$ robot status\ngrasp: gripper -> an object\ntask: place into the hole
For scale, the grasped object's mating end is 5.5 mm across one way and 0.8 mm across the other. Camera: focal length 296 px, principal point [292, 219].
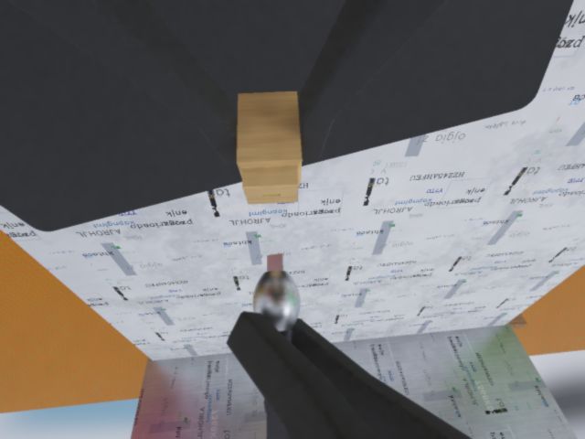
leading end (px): [275, 254]
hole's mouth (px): [271, 195]
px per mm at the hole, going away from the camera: 1.3
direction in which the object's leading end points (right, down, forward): [-0.05, -0.93, 0.36]
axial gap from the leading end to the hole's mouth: 18.2 mm
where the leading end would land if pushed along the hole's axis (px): [273, 202]
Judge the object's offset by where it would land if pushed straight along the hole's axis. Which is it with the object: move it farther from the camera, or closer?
Move it closer to the camera, 5.6 mm.
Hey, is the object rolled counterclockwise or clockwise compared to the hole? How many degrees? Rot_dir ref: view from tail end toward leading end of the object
Hard to tell from this view: probably between 12° counterclockwise and 40° counterclockwise. A closer look or another angle would help.
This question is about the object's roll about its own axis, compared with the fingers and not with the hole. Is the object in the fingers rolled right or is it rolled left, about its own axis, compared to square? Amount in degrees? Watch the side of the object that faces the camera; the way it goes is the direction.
Can't tell exactly from this view: somewhere between 0° and 28° right. A closer look or another angle would help.
